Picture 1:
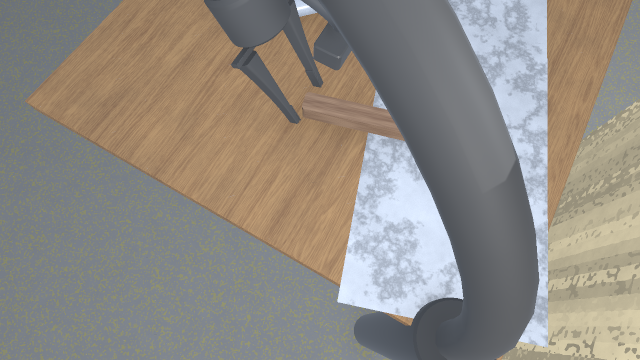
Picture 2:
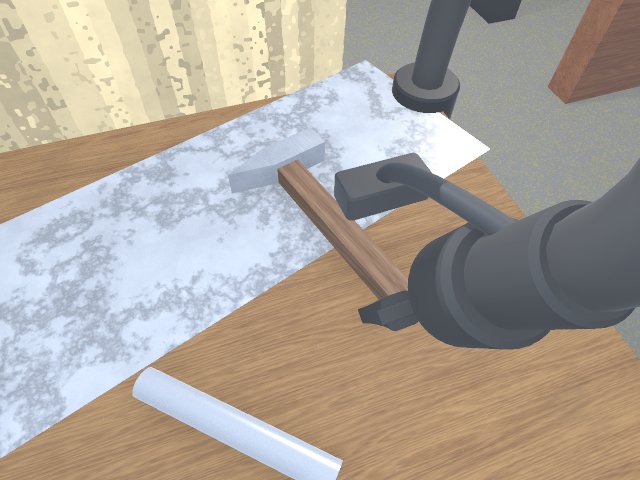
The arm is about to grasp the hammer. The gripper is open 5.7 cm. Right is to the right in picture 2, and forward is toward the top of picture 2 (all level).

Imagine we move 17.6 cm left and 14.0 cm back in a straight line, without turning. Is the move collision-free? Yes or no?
No
